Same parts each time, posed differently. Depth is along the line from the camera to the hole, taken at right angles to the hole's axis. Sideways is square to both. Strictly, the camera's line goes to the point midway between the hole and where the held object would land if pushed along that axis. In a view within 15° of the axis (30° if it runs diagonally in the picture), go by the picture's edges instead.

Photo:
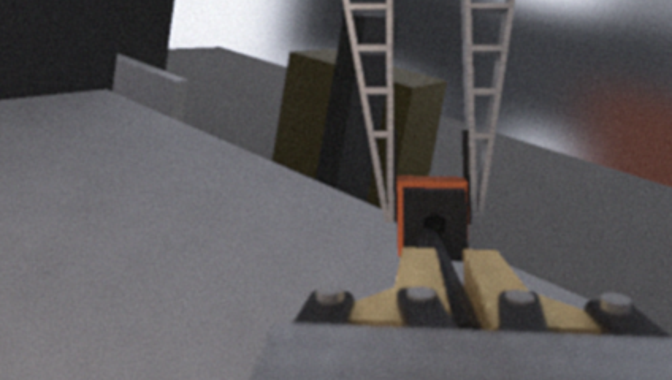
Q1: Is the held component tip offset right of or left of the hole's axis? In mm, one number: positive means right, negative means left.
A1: -3

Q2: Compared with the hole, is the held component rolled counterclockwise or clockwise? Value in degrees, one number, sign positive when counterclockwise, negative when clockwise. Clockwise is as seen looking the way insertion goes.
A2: 0.0

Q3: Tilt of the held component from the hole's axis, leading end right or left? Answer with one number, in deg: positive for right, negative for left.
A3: -1.7

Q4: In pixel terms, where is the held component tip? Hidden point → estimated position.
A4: [427, 237]

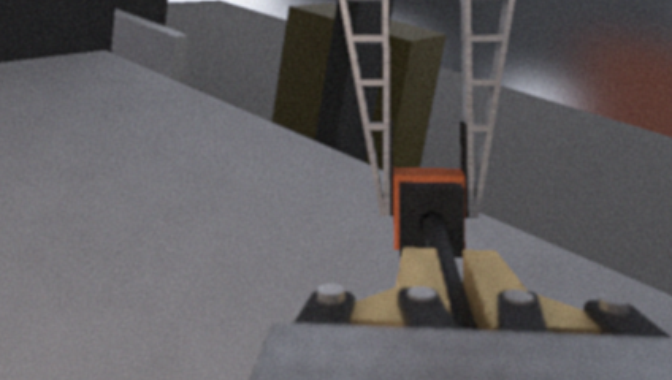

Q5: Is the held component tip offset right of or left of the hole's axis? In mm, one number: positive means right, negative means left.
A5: 0

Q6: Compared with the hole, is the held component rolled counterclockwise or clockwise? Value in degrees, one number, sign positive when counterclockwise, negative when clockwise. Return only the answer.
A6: 0.0

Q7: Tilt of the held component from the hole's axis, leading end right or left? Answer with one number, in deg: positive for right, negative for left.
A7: -0.1

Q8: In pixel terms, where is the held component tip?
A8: [432, 225]

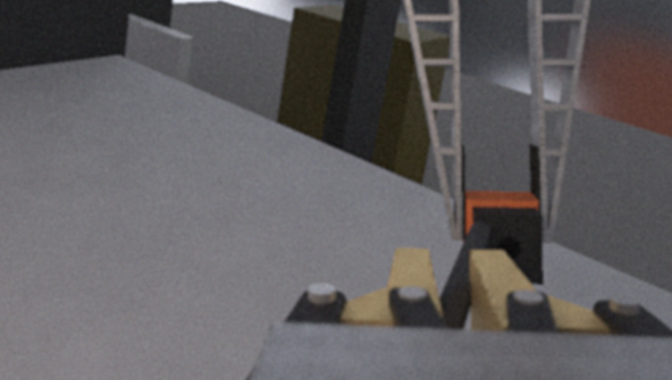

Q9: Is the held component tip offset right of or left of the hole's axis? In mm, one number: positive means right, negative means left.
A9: -5

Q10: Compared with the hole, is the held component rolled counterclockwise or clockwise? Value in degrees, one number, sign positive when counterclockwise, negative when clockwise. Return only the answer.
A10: 0.0

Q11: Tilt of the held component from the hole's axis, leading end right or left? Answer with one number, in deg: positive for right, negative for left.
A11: 12.2

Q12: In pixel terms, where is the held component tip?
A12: [481, 230]

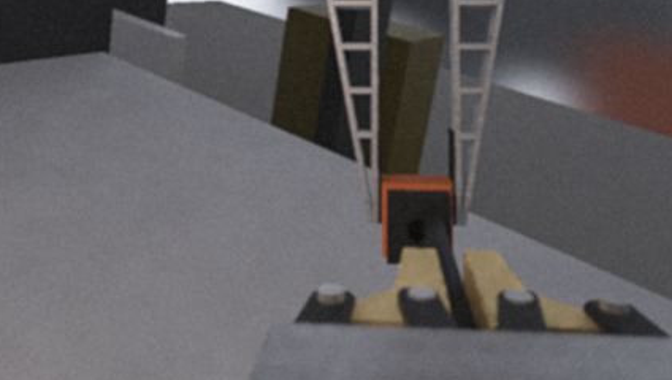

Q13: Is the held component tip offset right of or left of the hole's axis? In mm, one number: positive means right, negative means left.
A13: 4

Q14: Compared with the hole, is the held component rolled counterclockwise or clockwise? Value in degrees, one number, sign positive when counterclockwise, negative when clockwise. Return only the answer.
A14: 0.0

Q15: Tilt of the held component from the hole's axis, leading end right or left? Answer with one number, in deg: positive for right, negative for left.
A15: 0.0

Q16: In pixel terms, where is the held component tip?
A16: [433, 225]

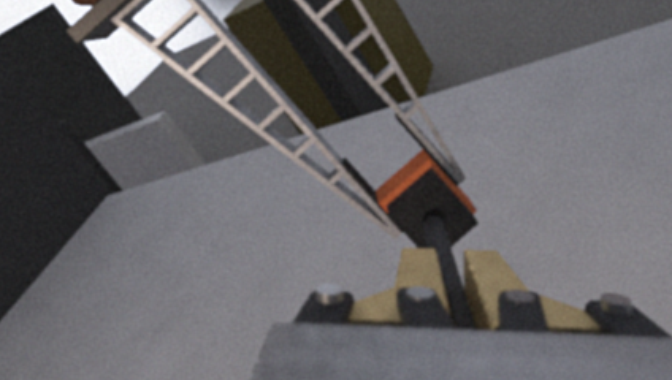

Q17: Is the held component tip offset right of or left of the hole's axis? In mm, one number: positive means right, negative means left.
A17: -1

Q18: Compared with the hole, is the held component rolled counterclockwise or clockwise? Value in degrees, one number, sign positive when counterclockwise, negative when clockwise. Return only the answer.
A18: -19.2

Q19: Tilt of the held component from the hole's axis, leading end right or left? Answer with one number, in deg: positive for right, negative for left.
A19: 2.8

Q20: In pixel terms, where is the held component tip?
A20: [433, 225]

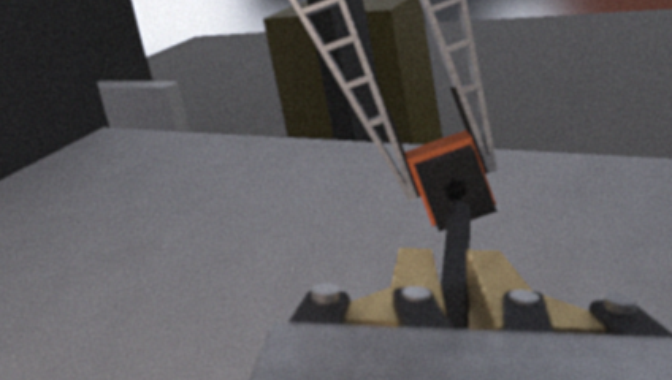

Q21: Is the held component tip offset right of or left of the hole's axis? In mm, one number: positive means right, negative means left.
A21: -2

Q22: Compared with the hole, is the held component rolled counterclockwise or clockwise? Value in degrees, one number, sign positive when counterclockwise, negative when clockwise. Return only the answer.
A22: -4.4

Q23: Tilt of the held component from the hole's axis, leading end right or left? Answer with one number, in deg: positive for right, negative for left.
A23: 10.5

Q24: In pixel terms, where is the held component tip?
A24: [459, 210]

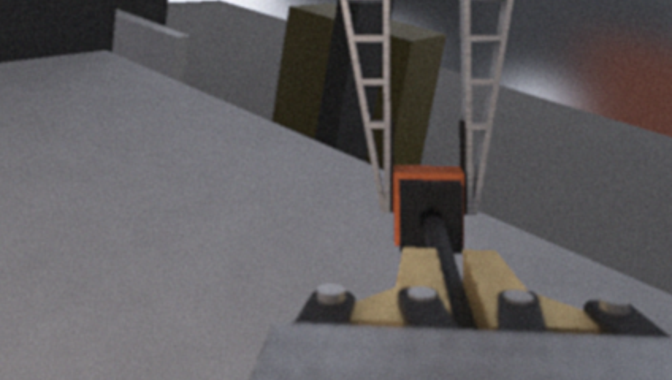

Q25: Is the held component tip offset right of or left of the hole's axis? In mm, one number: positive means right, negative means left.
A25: 0

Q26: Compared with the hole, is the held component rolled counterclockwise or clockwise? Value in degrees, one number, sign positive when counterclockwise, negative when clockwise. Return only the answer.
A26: 0.0

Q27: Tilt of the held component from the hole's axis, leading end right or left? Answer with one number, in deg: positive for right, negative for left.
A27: 0.0

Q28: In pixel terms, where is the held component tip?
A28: [433, 225]

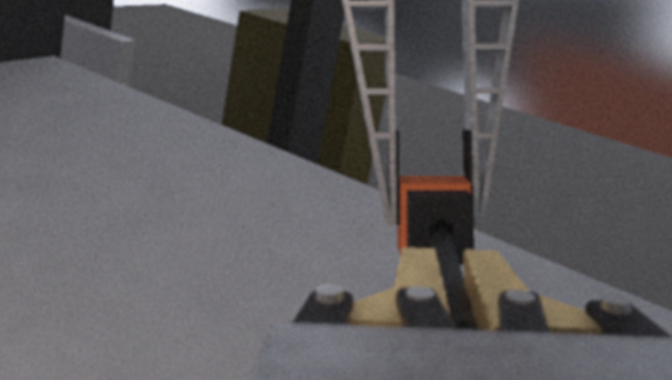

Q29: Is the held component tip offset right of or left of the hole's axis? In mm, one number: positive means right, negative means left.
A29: -1

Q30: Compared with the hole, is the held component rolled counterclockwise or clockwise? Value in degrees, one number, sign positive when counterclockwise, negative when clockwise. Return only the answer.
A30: -11.2

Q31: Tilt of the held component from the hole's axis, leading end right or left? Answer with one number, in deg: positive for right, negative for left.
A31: 4.2

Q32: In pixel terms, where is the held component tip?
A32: [441, 239]
